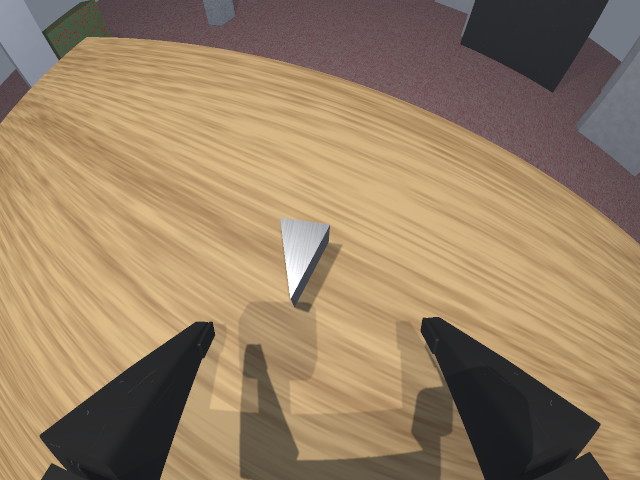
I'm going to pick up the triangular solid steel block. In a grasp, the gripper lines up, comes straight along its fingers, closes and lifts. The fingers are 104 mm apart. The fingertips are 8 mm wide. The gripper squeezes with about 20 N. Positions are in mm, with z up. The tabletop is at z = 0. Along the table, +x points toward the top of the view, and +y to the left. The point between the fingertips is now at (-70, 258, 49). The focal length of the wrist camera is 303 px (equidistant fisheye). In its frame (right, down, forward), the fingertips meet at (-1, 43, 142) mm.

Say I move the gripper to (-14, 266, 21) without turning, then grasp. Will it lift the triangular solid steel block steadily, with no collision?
Yes.

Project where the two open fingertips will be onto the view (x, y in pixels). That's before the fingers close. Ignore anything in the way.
(224, 244) and (386, 241)

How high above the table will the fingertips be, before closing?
21 mm
